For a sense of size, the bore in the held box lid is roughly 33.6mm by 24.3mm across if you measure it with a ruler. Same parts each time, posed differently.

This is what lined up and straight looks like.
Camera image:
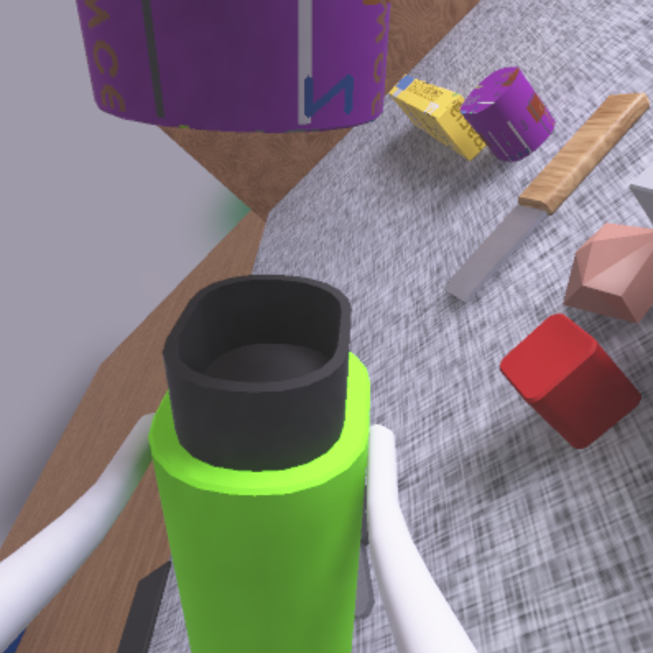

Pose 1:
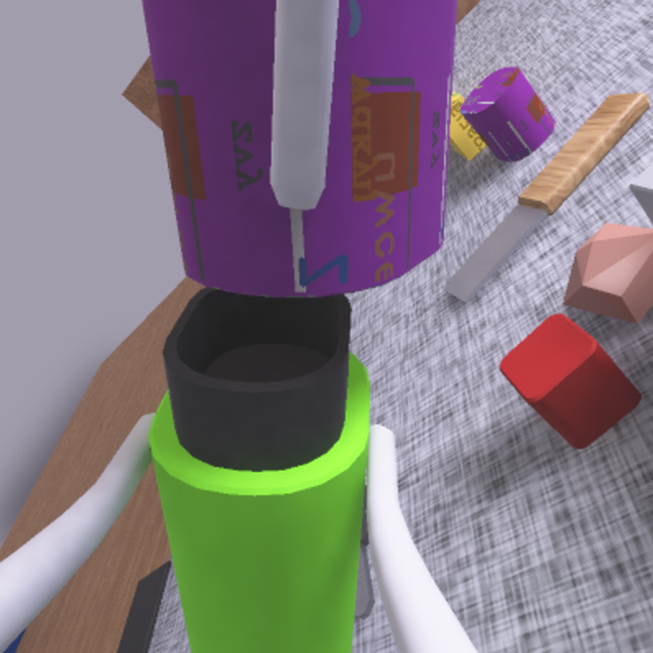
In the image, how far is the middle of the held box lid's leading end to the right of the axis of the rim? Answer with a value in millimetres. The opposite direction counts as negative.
7.8

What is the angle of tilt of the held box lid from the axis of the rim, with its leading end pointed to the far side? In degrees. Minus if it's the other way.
-7
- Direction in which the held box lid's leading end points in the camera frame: [0.01, 0.88, 0.47]

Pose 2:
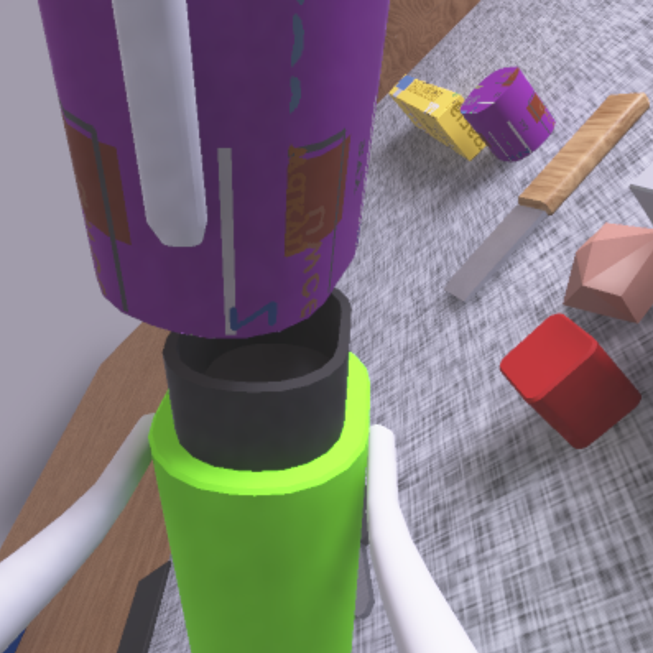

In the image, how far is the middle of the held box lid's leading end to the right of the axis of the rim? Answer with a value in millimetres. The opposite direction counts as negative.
-2.9

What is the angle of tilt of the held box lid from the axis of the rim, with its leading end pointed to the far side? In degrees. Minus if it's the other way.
8
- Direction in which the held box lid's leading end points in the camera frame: [-0.12, 0.74, 0.66]

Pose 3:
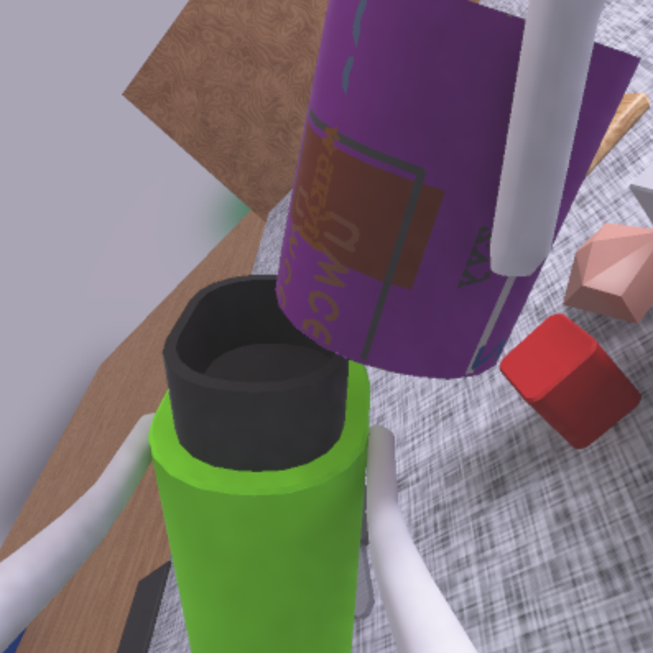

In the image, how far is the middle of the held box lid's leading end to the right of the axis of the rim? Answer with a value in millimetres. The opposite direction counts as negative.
16.2

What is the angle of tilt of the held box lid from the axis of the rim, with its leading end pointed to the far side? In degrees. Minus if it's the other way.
1
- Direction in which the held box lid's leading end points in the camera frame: [-0.25, 0.79, 0.56]

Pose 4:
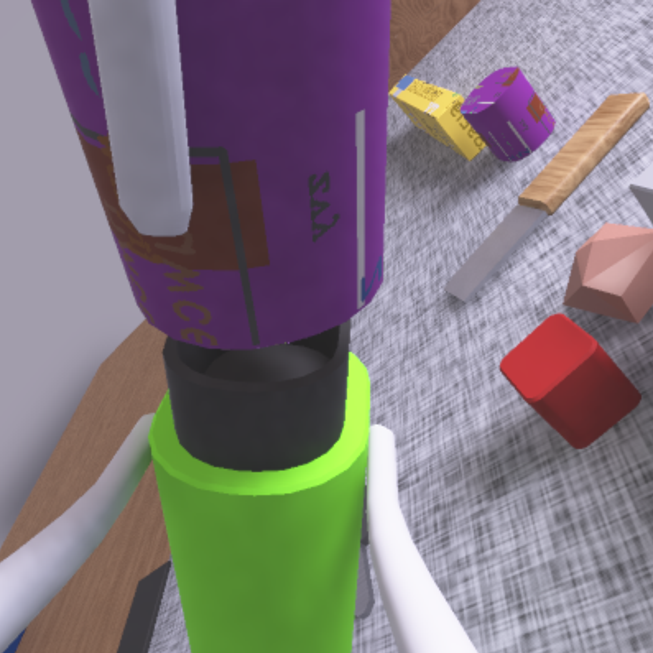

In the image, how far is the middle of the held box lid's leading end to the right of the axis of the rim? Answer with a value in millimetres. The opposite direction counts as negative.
-1.6

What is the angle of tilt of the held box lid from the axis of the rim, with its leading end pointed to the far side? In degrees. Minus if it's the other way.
10
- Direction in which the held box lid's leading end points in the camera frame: [0.00, 0.70, 0.71]

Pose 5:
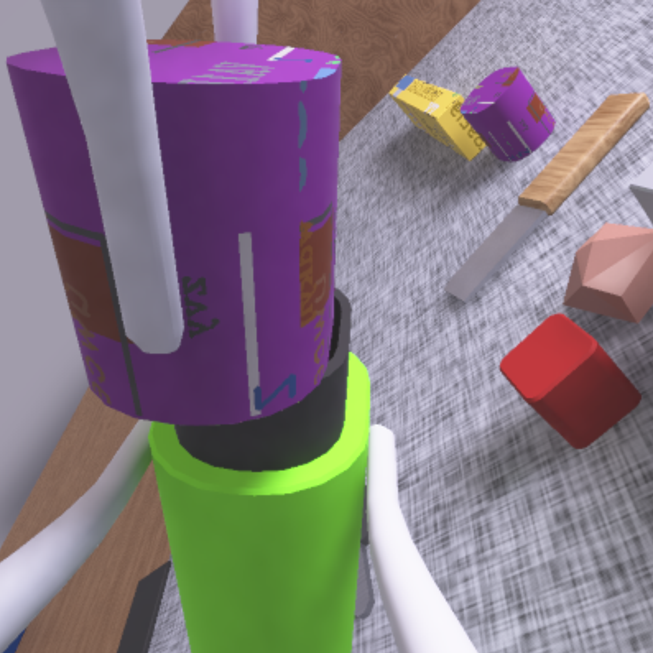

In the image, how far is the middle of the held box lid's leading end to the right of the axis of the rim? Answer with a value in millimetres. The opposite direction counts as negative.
-5.7

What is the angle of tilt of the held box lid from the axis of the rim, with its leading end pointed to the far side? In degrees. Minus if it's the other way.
0
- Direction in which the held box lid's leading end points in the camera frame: [-0.05, 0.82, 0.57]

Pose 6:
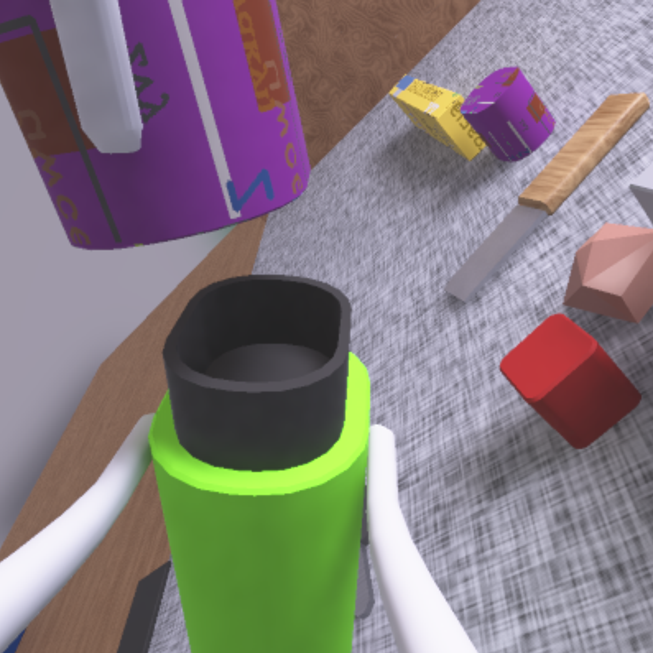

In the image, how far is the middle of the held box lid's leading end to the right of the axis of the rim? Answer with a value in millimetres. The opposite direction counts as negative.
-7.0

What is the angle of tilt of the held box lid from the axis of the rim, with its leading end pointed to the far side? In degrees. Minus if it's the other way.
-7
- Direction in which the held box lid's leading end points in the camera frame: [0.17, 0.85, 0.50]

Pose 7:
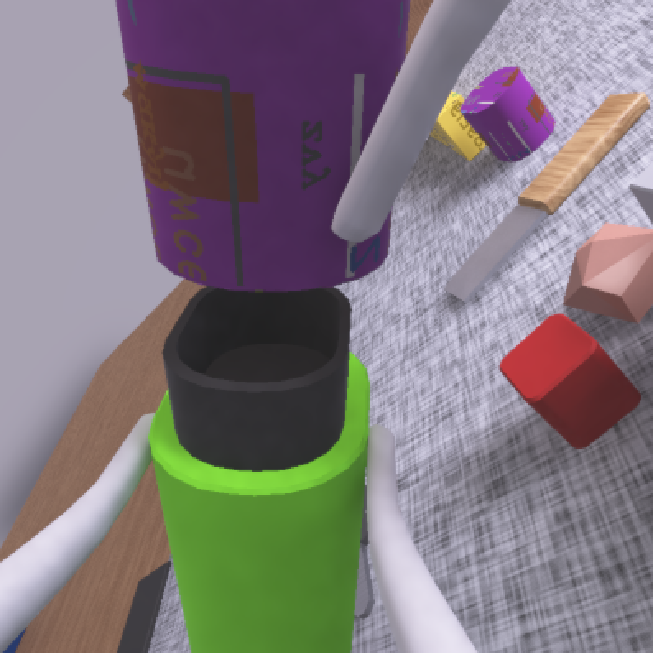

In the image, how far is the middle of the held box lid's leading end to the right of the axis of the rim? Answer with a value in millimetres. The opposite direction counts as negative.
1.4

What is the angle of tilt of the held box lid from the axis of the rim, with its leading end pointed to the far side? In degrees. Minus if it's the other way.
0
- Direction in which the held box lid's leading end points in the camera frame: [-0.05, 0.82, 0.57]
